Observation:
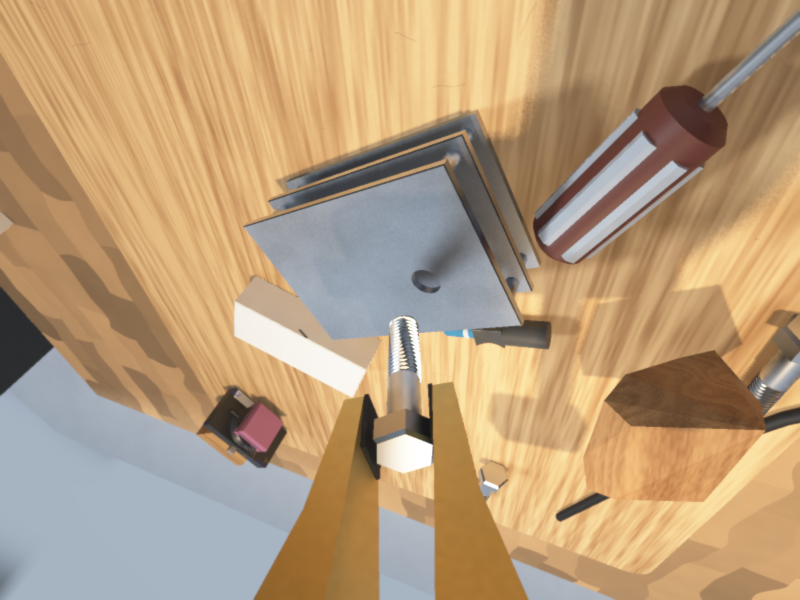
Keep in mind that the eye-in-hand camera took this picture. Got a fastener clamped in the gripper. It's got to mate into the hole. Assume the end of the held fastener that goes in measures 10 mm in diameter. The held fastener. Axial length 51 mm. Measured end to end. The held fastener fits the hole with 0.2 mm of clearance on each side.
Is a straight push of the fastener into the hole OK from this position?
Not yet. Tilt the fastener's tail end 17 deg left and 17 deg away from the camera, pivoting on its tip. Shift the fastener 9.8 mm toward the camera. Then guide it straight in.

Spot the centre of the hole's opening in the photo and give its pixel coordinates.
x=425, y=281

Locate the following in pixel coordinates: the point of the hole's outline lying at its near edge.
x=430, y=272

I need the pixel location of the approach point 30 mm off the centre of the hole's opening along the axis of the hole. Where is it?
x=391, y=348

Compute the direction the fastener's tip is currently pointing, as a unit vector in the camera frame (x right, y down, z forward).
[0.01, -0.60, 0.80]

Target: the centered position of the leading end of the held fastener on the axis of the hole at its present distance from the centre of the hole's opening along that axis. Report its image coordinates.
x=411, y=309

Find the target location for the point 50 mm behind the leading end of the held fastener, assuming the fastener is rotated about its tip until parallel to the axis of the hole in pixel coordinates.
x=336, y=458

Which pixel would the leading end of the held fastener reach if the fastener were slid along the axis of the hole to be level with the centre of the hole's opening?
x=417, y=298

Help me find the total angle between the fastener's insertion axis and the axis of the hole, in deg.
24 deg
